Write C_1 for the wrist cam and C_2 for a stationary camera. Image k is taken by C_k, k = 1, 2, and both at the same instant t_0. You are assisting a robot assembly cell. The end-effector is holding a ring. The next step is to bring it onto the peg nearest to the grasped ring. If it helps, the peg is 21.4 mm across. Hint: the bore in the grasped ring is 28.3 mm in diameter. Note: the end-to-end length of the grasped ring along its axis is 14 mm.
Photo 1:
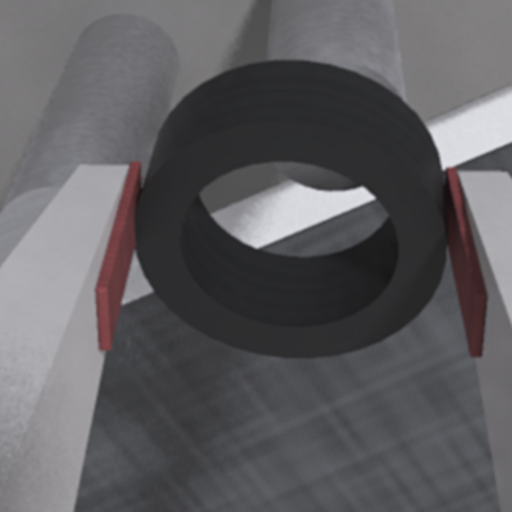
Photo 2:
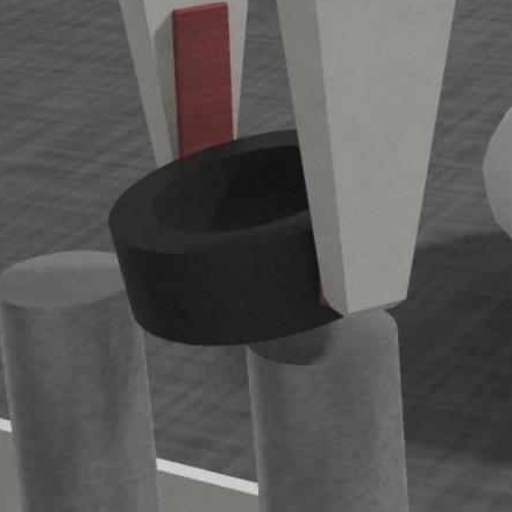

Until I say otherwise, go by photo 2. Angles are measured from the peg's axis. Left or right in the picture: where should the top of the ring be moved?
Right
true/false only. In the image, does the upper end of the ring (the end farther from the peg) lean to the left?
true
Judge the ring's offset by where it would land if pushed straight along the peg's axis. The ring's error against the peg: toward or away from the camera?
Away
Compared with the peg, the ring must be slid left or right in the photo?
Right
